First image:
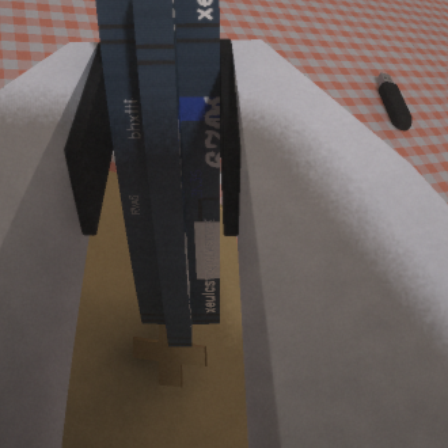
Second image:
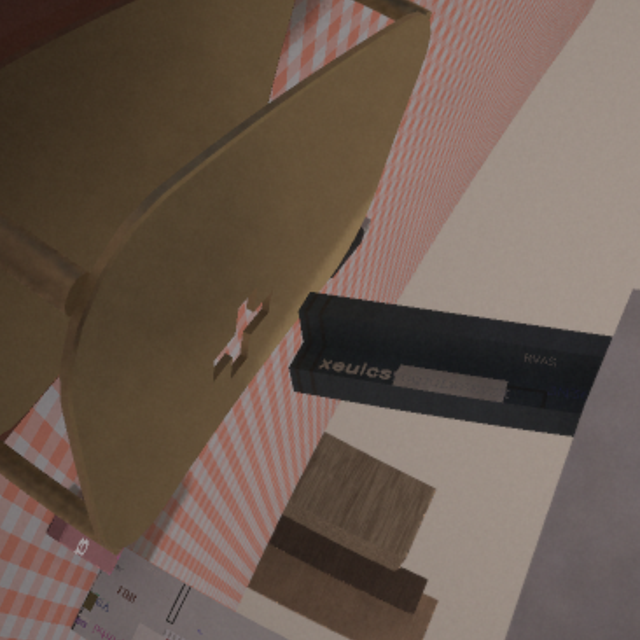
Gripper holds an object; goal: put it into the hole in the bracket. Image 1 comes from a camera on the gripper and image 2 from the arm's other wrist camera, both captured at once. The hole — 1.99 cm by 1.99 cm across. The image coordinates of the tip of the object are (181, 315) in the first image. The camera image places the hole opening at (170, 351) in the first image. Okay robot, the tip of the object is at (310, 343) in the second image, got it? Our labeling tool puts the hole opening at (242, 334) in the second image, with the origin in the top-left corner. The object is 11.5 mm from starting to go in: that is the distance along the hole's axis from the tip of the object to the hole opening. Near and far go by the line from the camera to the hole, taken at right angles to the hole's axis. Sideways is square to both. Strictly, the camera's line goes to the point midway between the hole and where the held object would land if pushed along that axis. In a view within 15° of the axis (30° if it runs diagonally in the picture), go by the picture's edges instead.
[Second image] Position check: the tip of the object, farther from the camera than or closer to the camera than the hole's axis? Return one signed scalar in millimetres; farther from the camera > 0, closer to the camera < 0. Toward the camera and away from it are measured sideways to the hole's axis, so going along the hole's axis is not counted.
3.0
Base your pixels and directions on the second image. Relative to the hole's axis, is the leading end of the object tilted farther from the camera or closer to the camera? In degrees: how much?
Farther, 11°
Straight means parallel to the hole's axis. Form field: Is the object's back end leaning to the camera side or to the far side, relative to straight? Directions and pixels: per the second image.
The back end leans 11° to the camera side.
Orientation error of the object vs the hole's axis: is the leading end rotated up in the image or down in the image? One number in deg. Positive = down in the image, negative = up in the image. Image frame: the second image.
17
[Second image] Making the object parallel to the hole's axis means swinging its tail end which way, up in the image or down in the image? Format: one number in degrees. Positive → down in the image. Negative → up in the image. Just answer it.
17
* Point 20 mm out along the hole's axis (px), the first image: (193, 319)
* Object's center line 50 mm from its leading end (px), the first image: (168, 166)
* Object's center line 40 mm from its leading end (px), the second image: (526, 377)
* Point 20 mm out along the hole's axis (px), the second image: (337, 387)
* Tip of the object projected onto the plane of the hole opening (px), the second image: (258, 314)
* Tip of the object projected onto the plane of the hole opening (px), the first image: (168, 333)
